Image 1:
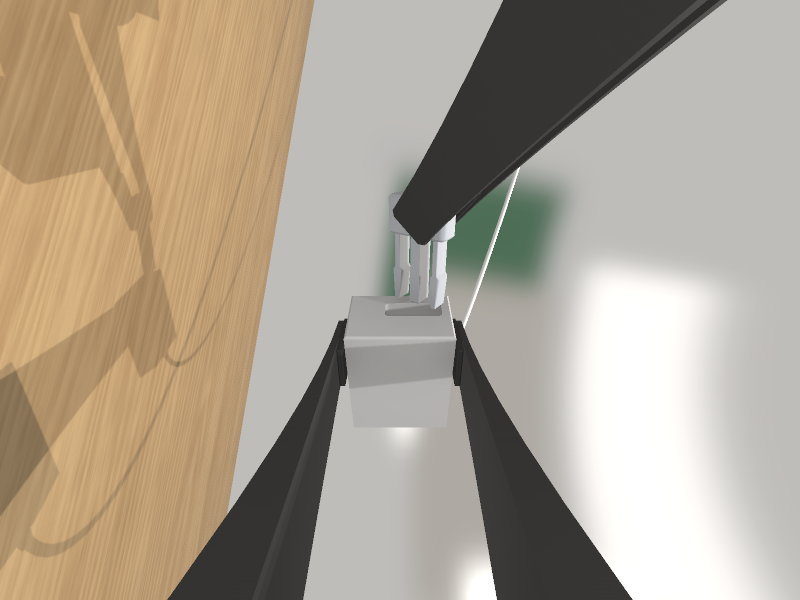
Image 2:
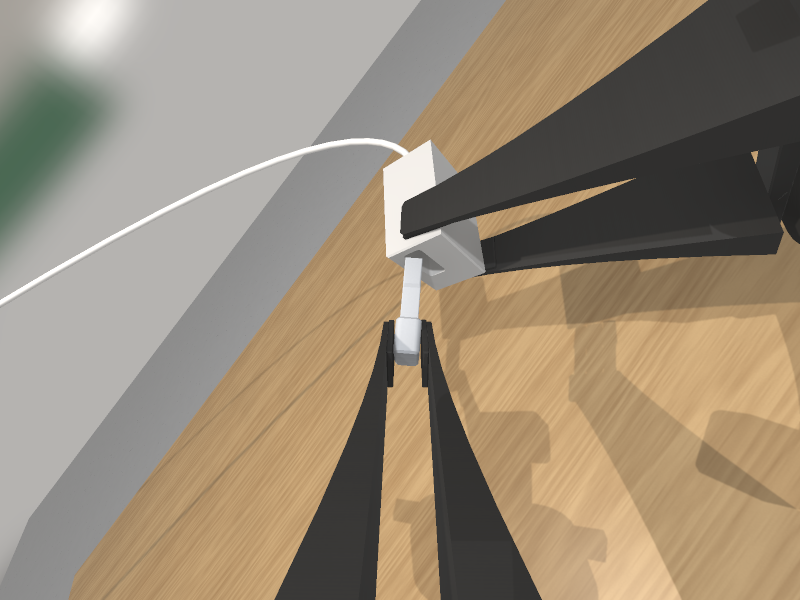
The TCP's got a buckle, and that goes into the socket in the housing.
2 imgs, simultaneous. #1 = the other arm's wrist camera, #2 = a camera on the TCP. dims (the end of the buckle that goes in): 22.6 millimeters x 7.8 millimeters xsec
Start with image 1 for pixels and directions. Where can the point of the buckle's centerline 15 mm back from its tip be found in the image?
(419, 267)
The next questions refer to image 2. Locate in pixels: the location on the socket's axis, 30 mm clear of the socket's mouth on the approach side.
(430, 321)
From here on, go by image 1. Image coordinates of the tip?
(418, 299)
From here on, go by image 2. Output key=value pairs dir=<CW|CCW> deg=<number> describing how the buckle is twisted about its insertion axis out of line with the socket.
dir=CW deg=35
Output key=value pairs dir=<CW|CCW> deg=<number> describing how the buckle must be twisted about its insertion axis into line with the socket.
dir=CCW deg=35
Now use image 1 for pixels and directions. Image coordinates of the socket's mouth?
(413, 309)
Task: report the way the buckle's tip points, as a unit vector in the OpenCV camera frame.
[0.00, 0.90, 0.43]
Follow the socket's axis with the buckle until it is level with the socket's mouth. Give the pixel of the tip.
(418, 302)
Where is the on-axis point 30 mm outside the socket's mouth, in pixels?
(414, 245)
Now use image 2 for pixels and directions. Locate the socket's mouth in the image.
(425, 263)
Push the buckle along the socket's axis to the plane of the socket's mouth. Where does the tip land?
(413, 265)
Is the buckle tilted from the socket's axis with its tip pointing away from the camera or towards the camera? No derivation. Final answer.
Towards
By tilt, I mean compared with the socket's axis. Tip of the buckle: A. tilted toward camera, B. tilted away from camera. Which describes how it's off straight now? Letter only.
A
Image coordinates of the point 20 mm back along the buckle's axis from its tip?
(410, 307)
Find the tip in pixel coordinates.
(413, 268)
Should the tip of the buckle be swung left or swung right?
It should be swung left.
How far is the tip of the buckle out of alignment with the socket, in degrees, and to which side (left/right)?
8 degrees, right
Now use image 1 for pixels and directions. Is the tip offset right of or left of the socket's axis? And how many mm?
2.3 mm right
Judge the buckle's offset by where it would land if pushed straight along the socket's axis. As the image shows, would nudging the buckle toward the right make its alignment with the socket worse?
Yes
